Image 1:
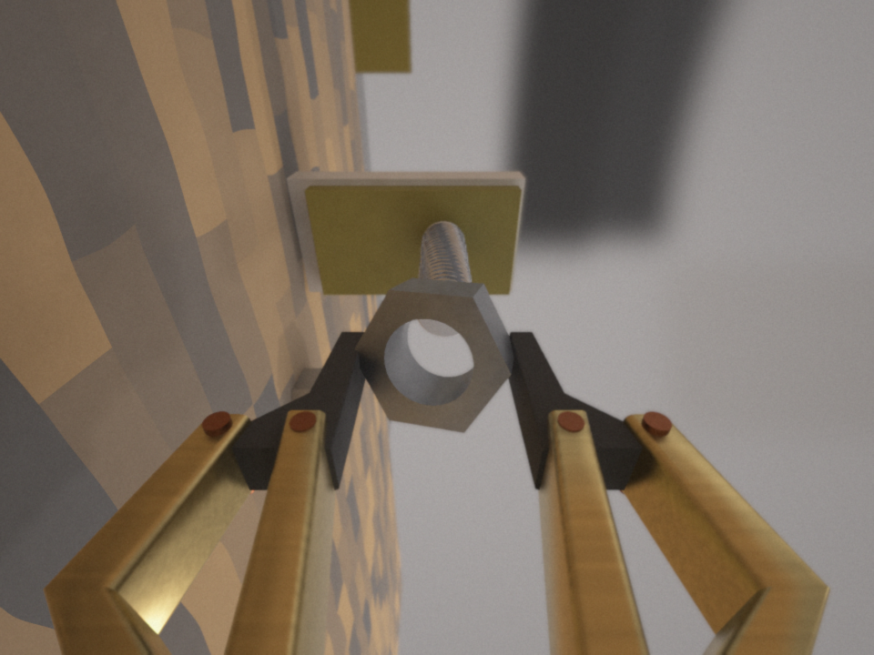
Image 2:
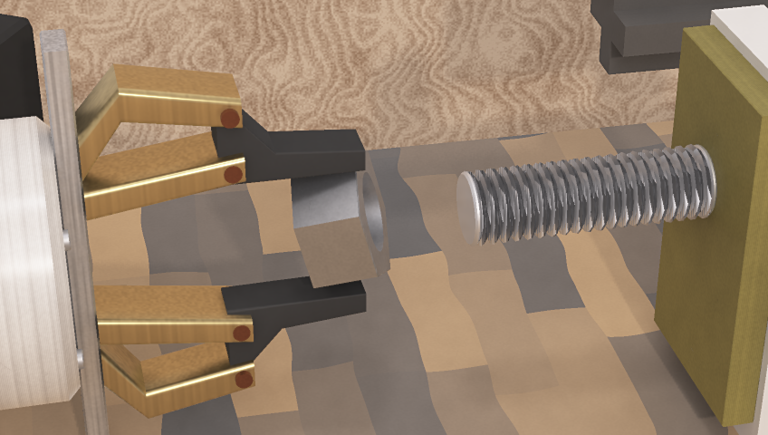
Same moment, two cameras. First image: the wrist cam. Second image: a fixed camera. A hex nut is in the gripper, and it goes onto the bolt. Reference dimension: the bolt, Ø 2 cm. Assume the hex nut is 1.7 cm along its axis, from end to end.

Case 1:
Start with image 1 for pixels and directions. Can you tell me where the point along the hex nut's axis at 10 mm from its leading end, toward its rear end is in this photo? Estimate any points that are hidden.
x=435, y=353
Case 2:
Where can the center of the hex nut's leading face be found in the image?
x=444, y=340
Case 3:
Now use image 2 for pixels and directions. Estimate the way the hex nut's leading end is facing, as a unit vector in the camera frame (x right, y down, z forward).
[0.97, -0.18, -0.18]
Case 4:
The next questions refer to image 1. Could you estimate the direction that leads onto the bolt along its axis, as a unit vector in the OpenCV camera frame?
[0.00, -0.55, 0.84]
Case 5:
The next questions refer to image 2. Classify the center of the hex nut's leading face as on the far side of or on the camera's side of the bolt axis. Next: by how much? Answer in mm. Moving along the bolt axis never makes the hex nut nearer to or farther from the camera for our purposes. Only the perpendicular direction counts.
5 mm to the far side
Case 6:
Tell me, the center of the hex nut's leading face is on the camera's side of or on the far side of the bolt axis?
Far side
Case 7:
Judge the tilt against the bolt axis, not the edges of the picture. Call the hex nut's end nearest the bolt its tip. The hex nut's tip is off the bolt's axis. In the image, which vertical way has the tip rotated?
Up
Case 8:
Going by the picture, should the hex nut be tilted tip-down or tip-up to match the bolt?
tip-down
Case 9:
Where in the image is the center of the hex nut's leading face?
x=373, y=211
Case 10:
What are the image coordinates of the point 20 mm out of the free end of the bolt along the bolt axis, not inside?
x=389, y=218
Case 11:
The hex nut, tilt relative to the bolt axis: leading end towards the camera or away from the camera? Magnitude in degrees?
22 deg towards
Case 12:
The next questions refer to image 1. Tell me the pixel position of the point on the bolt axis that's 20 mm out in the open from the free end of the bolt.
x=447, y=350
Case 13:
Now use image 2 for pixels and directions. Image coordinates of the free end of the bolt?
x=465, y=209
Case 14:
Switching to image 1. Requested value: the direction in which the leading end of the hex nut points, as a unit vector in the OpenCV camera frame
[0.25, -0.28, 0.93]
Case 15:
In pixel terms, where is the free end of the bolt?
x=445, y=313
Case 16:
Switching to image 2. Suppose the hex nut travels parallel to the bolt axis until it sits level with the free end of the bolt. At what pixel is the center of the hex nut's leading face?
x=459, y=201
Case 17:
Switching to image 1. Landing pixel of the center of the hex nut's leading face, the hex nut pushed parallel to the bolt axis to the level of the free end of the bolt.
x=443, y=298
